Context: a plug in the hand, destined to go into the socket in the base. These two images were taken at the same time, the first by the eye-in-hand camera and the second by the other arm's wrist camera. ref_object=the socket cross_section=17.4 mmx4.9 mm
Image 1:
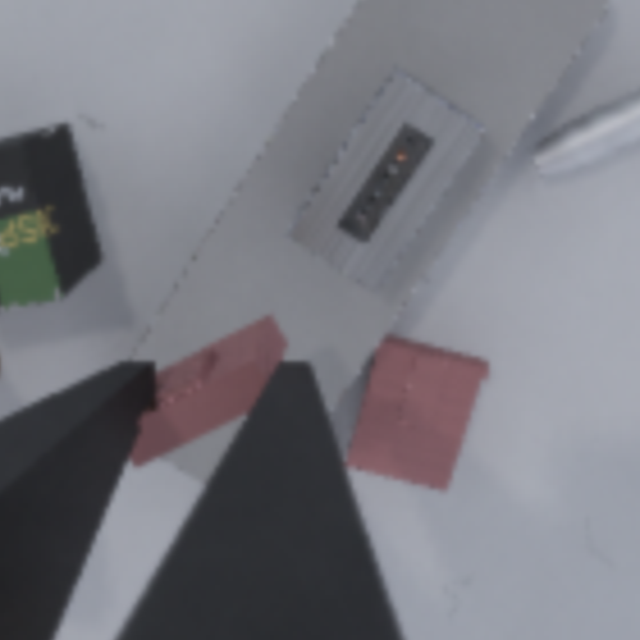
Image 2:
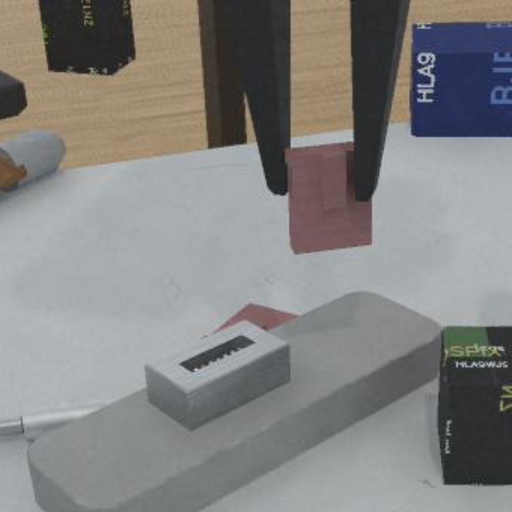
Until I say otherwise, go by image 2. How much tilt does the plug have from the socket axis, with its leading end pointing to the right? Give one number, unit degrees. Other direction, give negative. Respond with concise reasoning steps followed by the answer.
Leading end at [330, 245]
20 mm back along its center line: [329, 157]
If it were straight, that would be at [329, 157]
The difference has a component of 0.0 px to the left
At about 4.87 px/mm, that's 0.0 / 4.87 = 0.0 mm
Its tail end leans asin(0.0 / 20) = 0° that way
Answer: 0
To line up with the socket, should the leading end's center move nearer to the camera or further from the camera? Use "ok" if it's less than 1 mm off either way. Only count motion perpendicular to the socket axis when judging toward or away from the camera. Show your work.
Leading end at [330, 245], socket at [217, 353]
Gap along the axis ≈ 18.1 mm
Pushed straight in, it lands at [331, 319]
Its miss has a component of 29.3 px further from the camera
Scale that way ≈ 2.31 px/mm
Offset = 29.3 / 2.31 = 12.7 mm
Answer: nearer
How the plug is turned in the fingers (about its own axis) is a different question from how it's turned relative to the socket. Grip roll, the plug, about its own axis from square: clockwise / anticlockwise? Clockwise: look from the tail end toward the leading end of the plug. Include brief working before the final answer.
Across its leading end, its midline runs from [292, 250] to [368, 241]
Square in the fingers, that would run from [292, 242] to [369, 249]
So it's rolled about 28° anticlockwise
Answer: anticlockwise
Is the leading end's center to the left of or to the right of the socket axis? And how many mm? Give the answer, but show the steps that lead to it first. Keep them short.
Leading end at [330, 245], socket at [217, 353]
Gap along the axis ≈ 18.1 mm
Pushed straight in, it lands at [331, 319]
Its miss has a component of 115.1 px to the right
Scale that way ≈ 4.58 px/mm
Offset = 115.1 / 4.58 = 25.1 mm
Answer: 25.1 mm right
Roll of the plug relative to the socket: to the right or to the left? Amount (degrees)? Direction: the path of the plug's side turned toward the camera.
29° left
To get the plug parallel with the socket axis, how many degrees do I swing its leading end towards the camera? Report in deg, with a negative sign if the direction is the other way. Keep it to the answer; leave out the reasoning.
0
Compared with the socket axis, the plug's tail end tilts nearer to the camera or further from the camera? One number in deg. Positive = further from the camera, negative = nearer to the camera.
0
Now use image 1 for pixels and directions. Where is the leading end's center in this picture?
[222, 357]
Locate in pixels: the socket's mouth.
[385, 183]
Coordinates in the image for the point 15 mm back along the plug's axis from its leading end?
[203, 395]
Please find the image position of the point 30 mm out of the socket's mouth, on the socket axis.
[379, 225]
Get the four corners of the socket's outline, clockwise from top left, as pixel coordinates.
[405, 121], [435, 141], [365, 245], [335, 226]
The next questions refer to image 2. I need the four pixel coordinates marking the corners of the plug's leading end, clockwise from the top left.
[289, 246], [365, 236], [371, 245], [294, 255]
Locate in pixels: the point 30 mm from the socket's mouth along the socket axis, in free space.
[208, 224]
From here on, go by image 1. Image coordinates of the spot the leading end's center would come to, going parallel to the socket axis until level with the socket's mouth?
[240, 319]
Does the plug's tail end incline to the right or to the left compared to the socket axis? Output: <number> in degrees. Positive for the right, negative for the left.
0
